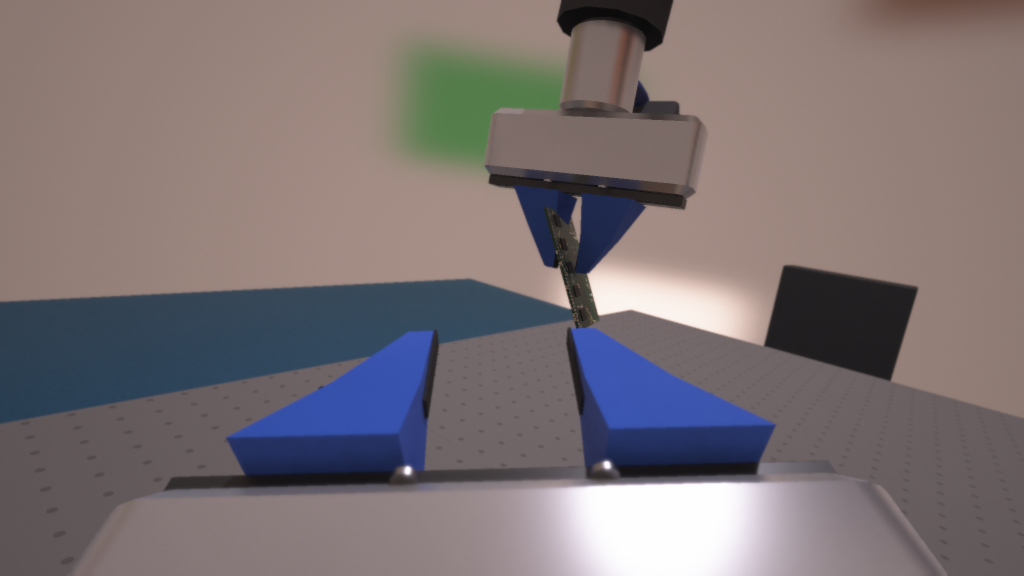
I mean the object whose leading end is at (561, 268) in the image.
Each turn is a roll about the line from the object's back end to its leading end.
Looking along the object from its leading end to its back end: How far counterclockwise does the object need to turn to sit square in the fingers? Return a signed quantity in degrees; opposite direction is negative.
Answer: -26

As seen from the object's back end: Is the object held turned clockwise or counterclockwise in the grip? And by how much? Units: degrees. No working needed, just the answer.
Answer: 26 degrees clockwise

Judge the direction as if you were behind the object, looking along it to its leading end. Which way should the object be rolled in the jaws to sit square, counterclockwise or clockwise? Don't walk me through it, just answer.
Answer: Counterclockwise
